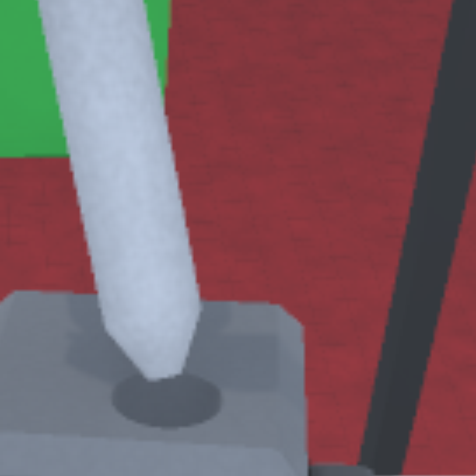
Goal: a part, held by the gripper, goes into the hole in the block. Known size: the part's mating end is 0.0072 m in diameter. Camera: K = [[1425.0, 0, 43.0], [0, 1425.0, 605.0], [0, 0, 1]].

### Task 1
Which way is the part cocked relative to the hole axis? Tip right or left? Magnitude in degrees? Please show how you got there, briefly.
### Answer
Tip at (164, 375)
20 mm back along its center line: (109, 98)
If it were straight, that would be at (179, 107)
The difference has a component of 72.3 px left
At about 14.64 px/mm, that's 72.3 / 14.64 = 4.9 mm
Its back end leans asin(4.9 / 20) = 14° that way, so its tip points right
Final answer: 14° right
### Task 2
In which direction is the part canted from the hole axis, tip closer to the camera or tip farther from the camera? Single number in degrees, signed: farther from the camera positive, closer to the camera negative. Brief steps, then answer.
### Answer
If it were straight, the part would be seen about 61° from end-on
It's seen about 83° from end-on
Its back end leans 83 - 61 = 22° farther from the camera, so its tip points closer to the camera
Final answer: -22
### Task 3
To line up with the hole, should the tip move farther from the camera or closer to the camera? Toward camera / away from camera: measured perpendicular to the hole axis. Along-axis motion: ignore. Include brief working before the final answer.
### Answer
Tip at (164, 375), hole at (166, 398)
Gap along the axis ≈ 0.7 mm
Pushed straight in, it lands at (163, 384)
Its miss has a component of 14.1 px farther from the camera
Scale that way ≈ 6.82 px/mm
Offset = 14.1 / 6.82 = 2.1 mm
Final answer: closer
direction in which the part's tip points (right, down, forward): [0.21, 0.94, 0.25]
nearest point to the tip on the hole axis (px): (167, 389)
